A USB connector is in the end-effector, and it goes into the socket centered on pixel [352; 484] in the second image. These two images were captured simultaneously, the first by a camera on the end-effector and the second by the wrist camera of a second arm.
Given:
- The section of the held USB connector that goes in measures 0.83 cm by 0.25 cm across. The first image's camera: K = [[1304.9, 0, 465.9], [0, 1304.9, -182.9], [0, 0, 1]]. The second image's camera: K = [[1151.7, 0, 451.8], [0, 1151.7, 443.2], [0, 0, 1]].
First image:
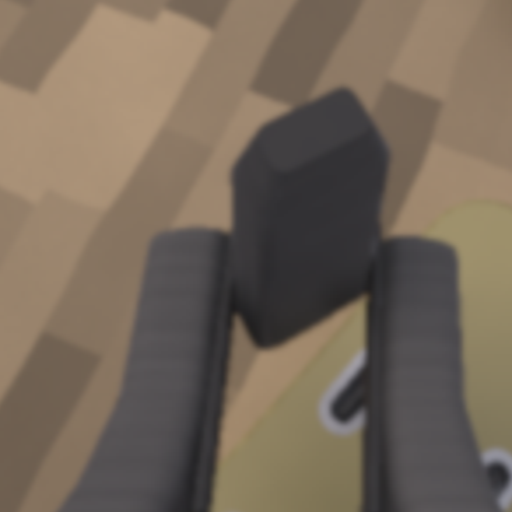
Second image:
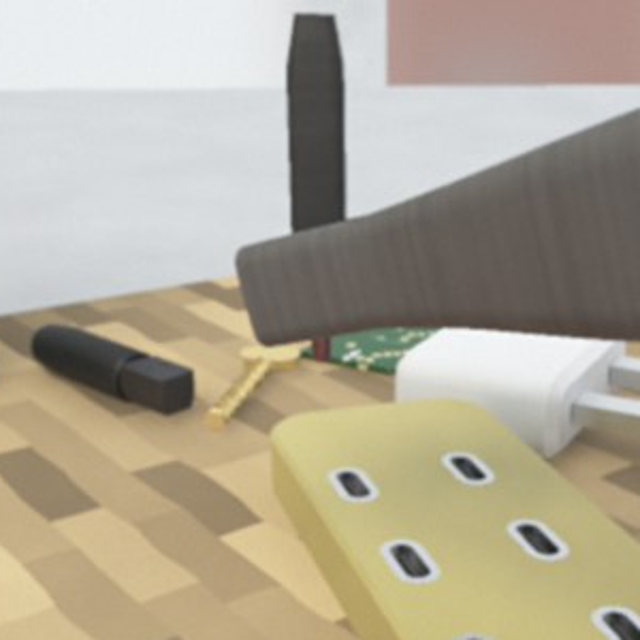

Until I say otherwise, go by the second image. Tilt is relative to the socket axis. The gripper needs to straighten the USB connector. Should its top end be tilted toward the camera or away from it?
toward
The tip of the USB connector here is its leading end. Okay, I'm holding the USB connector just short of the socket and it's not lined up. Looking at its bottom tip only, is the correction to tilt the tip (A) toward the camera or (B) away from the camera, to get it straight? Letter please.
B
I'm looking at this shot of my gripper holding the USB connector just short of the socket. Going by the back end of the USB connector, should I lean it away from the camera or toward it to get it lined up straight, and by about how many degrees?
Toward the camera, 3°
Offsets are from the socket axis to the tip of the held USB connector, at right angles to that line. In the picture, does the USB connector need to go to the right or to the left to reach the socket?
It needs to go to the right.
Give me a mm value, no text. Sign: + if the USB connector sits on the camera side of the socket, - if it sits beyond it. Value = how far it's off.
5
